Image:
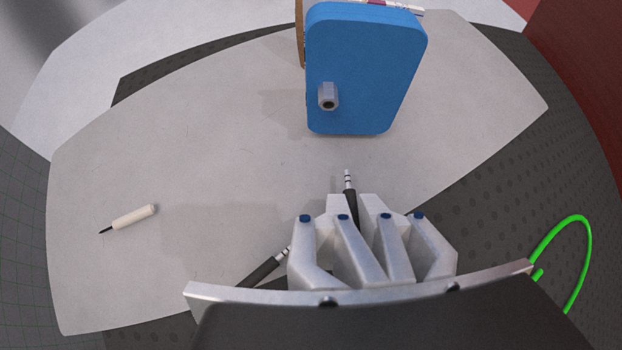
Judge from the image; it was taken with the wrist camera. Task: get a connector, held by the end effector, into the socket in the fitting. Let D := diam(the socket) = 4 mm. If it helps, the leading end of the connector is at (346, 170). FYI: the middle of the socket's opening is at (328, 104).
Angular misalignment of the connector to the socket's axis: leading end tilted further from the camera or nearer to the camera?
further

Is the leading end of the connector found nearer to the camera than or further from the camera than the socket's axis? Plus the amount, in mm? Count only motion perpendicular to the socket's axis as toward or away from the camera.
further, 36.4 mm

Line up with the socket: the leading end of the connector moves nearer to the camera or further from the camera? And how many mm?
nearer, 36.4 mm

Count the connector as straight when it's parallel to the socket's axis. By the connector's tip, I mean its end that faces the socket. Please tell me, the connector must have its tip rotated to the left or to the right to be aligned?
To the right.

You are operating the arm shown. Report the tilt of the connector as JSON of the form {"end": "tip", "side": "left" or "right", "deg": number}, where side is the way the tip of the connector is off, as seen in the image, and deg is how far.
{"end": "tip", "side": "left", "deg": 2.6}
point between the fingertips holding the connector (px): (350, 212)
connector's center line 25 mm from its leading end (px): (351, 209)
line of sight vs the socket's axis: 50.0°
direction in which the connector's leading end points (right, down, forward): [-0.03, -0.84, 0.54]
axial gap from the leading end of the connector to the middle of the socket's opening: 19.0 mm
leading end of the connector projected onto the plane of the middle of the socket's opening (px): (344, 141)
